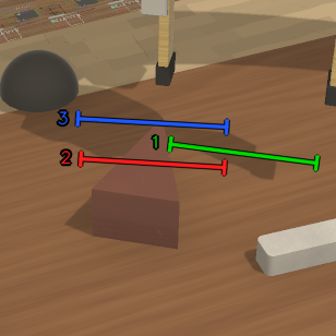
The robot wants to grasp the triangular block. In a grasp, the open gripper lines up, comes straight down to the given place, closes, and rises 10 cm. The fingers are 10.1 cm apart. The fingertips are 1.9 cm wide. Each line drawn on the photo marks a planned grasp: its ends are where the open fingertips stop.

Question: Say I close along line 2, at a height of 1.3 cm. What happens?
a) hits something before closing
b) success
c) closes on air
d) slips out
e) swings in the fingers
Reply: b
